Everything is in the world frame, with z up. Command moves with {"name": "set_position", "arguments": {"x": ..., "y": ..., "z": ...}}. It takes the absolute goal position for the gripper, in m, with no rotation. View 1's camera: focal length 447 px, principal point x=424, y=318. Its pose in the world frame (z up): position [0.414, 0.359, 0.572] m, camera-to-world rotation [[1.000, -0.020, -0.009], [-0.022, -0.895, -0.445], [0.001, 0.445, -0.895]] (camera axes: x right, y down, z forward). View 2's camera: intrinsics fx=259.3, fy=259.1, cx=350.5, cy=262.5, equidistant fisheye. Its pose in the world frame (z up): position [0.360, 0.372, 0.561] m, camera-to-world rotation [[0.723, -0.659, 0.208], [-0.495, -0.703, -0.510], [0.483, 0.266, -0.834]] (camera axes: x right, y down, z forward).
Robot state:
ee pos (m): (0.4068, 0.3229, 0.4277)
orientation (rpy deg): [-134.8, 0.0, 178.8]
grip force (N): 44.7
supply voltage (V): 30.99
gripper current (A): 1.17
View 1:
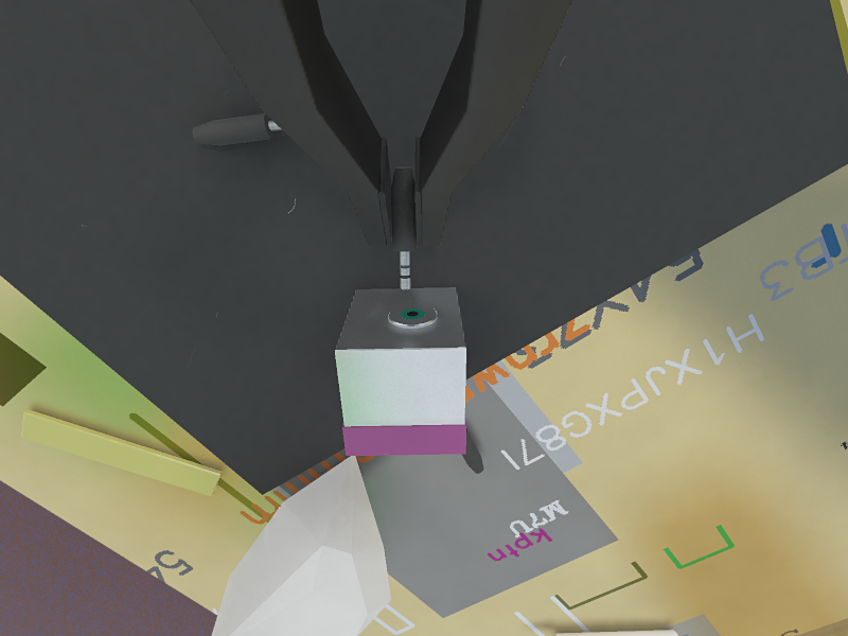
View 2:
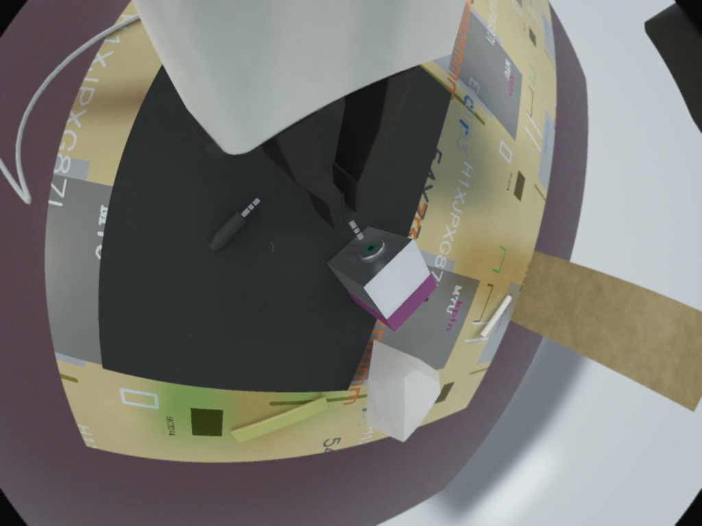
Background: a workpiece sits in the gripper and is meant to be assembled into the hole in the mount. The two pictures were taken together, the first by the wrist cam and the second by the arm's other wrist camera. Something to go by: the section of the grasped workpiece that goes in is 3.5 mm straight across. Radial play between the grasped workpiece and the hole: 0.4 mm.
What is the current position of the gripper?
(0.4068, 0.3229, 0.4277)
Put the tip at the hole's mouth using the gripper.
{"name": "set_position", "arguments": {"x": 0.4089, "y": 0.3132, "z": 0.4273}}
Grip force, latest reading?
44.7 N
